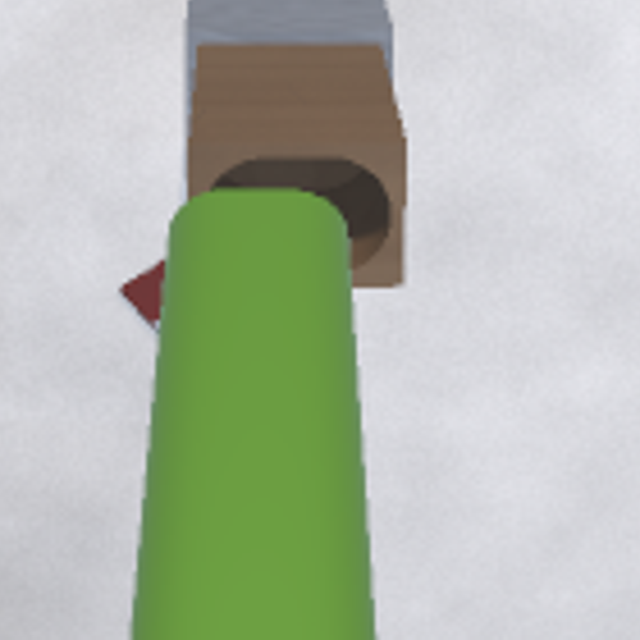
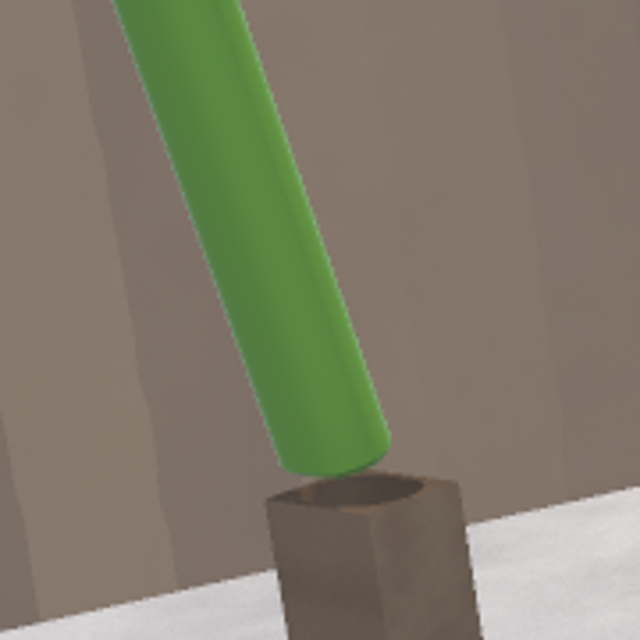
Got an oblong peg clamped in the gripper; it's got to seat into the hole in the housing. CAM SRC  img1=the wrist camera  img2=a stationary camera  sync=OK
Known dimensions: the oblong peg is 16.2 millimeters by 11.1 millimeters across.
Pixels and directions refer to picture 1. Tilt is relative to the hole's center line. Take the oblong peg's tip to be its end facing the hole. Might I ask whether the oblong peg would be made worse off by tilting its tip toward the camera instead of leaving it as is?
Yes
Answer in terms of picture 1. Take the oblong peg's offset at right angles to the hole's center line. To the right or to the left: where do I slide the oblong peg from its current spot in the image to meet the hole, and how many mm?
To the right, 3.6 mm
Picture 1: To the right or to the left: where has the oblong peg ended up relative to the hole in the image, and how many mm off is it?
To the left, 3.6 mm
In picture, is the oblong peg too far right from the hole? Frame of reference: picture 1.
No
